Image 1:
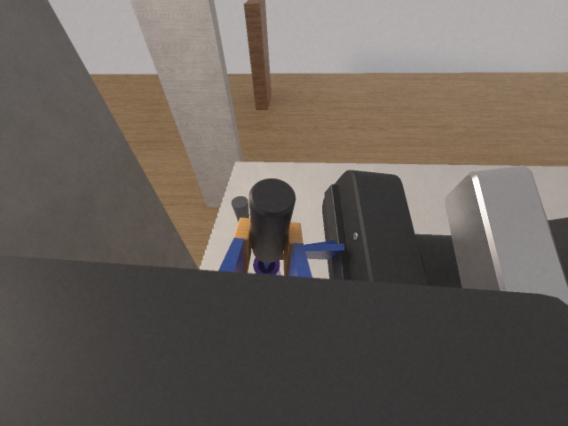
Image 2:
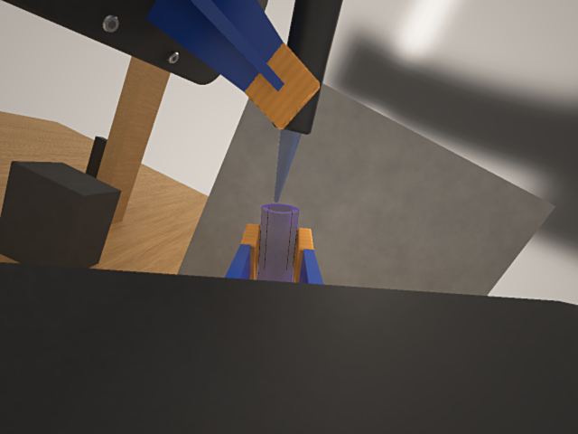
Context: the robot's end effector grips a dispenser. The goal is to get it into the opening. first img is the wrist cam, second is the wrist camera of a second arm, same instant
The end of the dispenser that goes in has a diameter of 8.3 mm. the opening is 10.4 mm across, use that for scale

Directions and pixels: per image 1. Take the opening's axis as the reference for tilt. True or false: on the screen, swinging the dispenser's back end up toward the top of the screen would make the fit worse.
True
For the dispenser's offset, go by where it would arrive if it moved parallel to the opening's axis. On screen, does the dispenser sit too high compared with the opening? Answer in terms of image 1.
No
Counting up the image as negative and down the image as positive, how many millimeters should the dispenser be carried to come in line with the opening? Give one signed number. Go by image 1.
-2.2 mm
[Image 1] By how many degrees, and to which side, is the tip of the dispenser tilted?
2.9° to the left
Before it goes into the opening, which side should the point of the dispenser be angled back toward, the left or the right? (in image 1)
It should be angled back toward the right.
